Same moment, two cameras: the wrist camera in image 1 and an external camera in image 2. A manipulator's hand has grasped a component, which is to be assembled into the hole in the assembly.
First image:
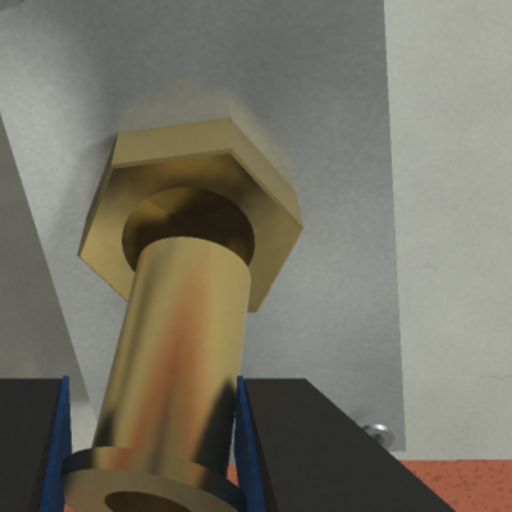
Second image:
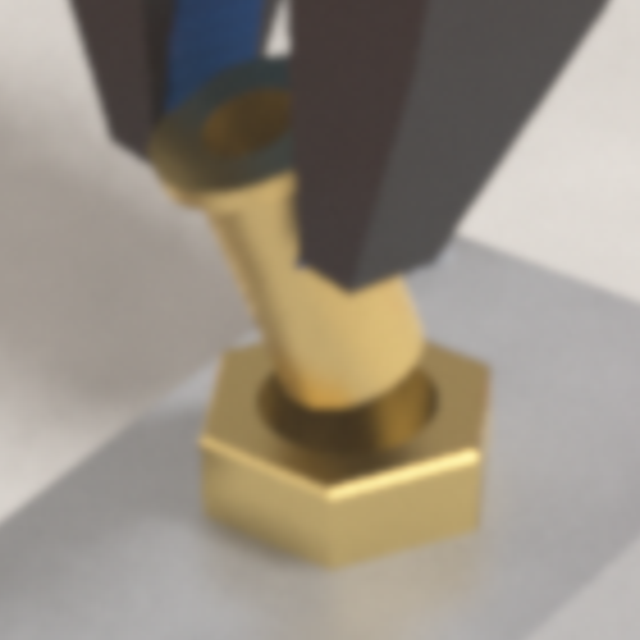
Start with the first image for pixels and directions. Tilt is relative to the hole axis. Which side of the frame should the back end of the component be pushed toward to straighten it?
Right
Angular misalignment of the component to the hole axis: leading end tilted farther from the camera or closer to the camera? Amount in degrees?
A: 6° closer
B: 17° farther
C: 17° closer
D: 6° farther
C
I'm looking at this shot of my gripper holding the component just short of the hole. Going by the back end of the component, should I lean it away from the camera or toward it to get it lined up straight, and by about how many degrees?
Toward the camera, 17°
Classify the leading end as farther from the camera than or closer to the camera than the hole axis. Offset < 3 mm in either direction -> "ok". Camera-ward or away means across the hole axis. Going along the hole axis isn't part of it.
ok
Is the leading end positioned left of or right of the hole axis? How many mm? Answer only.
0.8 mm right
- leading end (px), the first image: (193, 272)
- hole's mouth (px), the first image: (188, 243)
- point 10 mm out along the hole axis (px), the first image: (186, 294)
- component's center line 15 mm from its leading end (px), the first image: (172, 385)
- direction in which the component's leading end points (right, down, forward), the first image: [0.19, -0.69, 0.69]
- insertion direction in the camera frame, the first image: [0.06, -0.46, 0.89]
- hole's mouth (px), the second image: (347, 400)
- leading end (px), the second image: (351, 354)
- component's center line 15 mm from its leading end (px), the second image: (299, 233)
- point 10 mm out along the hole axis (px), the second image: (346, 311)
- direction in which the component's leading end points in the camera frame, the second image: [0.33, 0.65, 0.68]
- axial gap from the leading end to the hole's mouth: 5.7 mm
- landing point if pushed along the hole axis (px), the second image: (352, 404)
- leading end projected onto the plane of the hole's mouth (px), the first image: (194, 245)
